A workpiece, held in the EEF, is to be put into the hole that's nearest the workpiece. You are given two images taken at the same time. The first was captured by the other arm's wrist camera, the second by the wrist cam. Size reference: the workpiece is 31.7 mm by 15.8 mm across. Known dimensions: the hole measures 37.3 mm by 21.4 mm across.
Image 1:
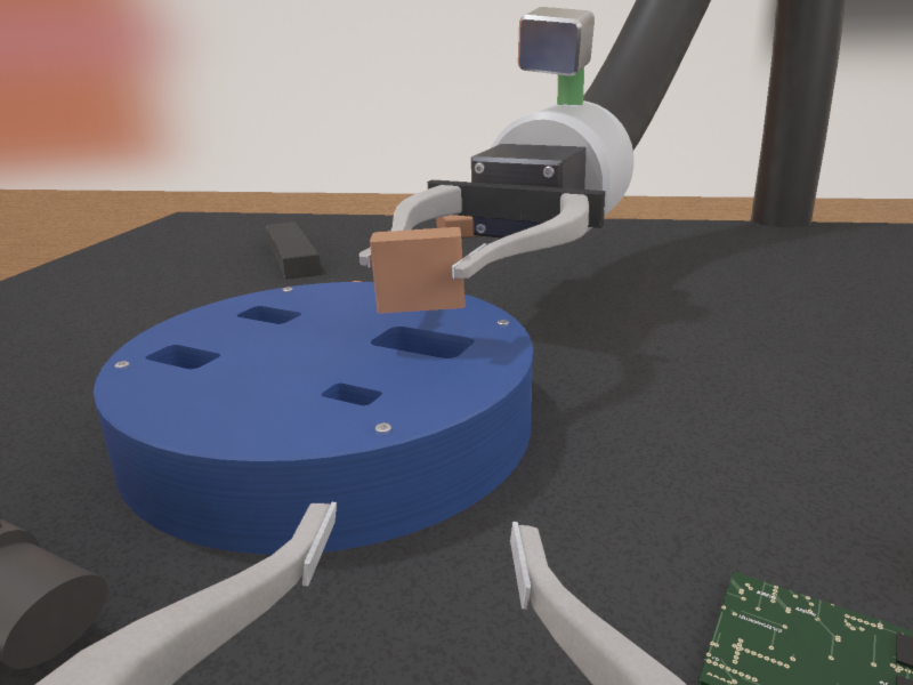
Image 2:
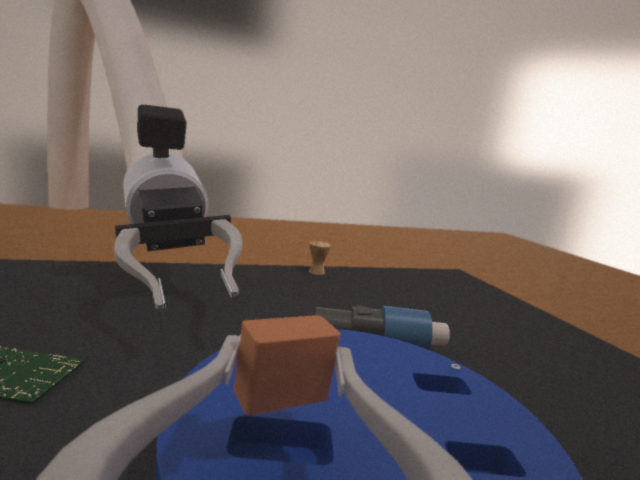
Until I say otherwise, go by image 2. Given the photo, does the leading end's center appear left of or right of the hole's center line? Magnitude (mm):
left, 2 mm
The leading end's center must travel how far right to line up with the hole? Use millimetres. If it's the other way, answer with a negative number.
2
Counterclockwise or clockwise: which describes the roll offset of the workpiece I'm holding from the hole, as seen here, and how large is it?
Counterclockwise, 27°.
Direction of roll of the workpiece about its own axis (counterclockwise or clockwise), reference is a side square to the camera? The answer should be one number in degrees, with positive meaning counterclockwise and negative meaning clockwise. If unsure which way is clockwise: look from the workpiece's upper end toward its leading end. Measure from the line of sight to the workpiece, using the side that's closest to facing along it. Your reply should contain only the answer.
30
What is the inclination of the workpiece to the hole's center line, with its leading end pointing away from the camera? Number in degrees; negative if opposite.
0
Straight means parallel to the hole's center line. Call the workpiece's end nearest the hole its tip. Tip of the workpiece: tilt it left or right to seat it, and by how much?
Right by 3°
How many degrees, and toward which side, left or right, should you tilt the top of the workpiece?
3 degrees, left
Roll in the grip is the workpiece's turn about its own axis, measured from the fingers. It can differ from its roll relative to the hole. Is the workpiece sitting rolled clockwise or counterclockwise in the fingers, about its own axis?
counterclockwise
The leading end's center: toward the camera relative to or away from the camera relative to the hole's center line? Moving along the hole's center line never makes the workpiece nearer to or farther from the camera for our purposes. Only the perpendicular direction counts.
away
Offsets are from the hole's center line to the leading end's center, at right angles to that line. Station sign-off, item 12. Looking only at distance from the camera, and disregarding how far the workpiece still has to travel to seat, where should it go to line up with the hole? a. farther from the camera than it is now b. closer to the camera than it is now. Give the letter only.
b
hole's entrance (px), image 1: (422, 341)
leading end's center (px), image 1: (421, 303)
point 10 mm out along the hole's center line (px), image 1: (421, 317)
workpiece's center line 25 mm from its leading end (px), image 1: (416, 236)
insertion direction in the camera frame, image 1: [0.02, 0.92, 0.39]
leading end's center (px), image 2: (281, 394)
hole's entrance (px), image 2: (281, 438)
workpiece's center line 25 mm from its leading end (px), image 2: (291, 330)
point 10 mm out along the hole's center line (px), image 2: (284, 414)
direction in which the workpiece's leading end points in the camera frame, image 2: [-0.16, 0.96, 0.22]
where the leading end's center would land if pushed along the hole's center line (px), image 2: (276, 433)
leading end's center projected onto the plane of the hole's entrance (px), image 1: (423, 344)
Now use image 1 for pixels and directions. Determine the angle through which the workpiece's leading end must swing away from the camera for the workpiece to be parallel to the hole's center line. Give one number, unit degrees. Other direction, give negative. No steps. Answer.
1
